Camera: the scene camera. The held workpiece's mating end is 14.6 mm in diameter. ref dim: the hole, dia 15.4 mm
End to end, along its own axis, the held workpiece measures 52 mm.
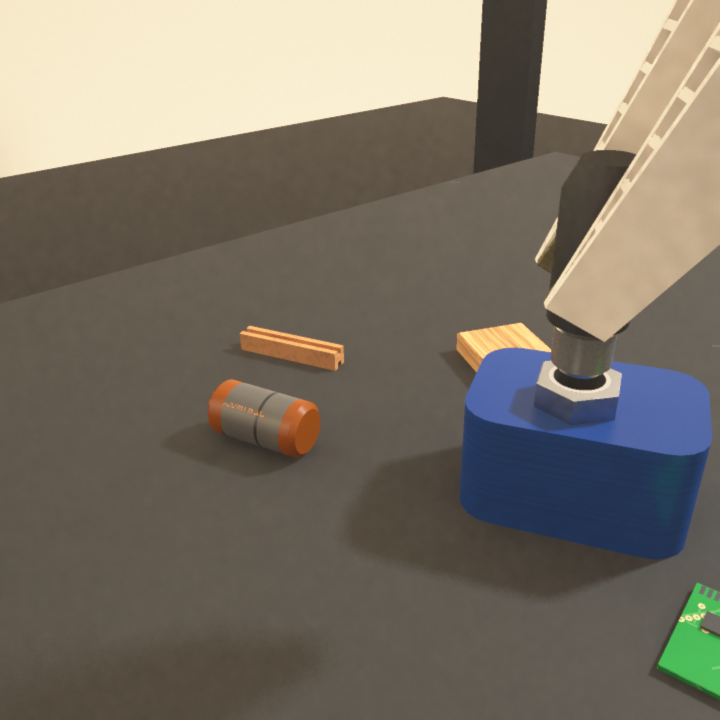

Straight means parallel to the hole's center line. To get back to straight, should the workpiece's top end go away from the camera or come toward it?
Away
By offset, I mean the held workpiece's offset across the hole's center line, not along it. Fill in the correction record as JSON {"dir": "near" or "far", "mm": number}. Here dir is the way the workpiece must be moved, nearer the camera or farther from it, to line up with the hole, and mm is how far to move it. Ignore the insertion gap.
{"dir": "far", "mm": 34.2}
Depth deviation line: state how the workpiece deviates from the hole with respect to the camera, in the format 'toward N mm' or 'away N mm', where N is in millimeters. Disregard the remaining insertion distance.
toward 34.2 mm
